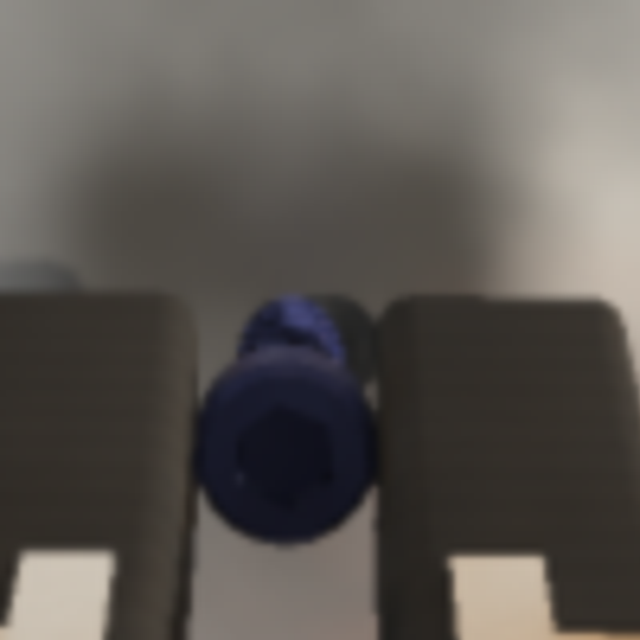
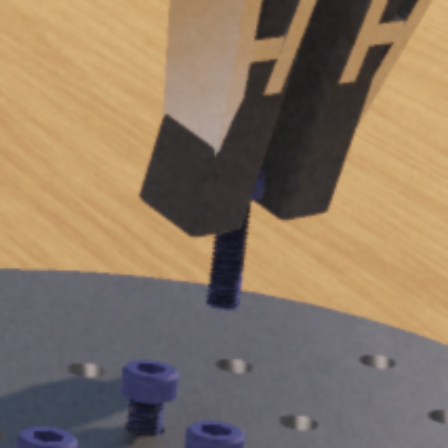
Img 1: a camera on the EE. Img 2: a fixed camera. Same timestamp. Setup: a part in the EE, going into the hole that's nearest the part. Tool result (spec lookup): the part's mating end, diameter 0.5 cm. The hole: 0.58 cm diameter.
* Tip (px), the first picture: [289, 347]
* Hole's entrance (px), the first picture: [325, 349]
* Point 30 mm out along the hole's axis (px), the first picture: [330, 512]
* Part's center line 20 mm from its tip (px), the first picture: [285, 455]
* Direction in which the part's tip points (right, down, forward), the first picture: [0.00, -0.04, 1.00]
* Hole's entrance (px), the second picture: [234, 365]
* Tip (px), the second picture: [222, 305]
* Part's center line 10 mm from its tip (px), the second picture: [230, 238]
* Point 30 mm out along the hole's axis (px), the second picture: [259, 166]
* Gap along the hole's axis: 9.0 mm
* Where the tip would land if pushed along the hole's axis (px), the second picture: [215, 363]
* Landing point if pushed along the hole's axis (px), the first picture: [290, 308]
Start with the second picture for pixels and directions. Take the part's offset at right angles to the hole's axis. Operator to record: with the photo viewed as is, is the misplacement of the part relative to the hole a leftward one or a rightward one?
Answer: Leftward
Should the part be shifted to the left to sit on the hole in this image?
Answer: No
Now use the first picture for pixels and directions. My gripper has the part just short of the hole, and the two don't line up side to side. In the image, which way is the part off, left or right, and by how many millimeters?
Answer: Left, 1.8 mm
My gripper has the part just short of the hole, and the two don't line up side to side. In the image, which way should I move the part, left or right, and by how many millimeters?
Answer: Right, 1.8 mm
